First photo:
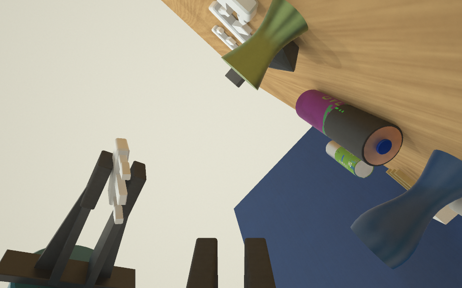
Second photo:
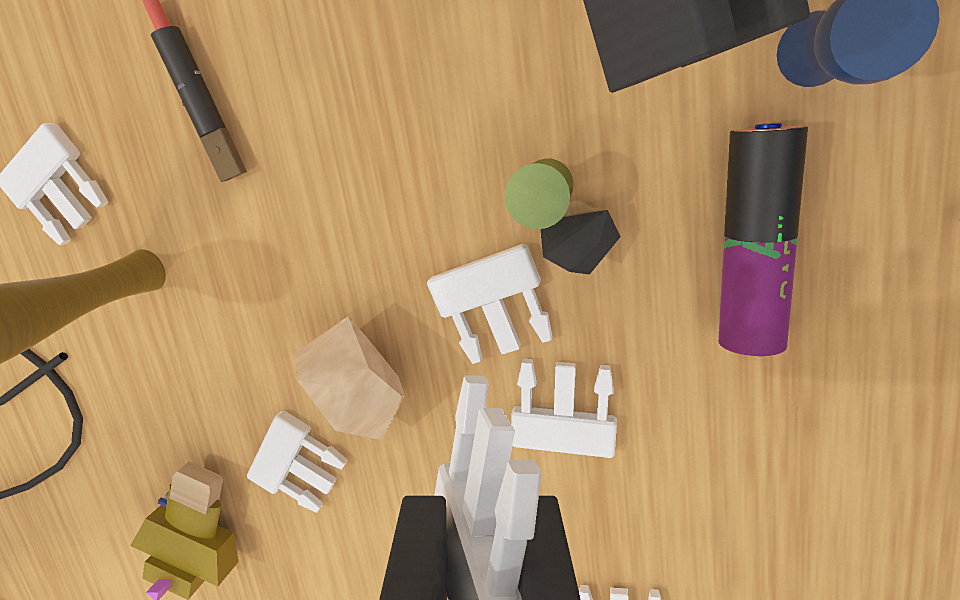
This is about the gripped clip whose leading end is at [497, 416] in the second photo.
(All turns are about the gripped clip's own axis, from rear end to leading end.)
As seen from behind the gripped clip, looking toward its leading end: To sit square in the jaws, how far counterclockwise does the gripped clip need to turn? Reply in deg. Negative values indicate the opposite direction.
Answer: +14
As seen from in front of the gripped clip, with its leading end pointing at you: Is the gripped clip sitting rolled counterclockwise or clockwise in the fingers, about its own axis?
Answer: Counterclockwise
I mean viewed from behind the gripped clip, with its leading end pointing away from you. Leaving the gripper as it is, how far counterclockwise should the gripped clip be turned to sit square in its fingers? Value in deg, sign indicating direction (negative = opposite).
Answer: +14
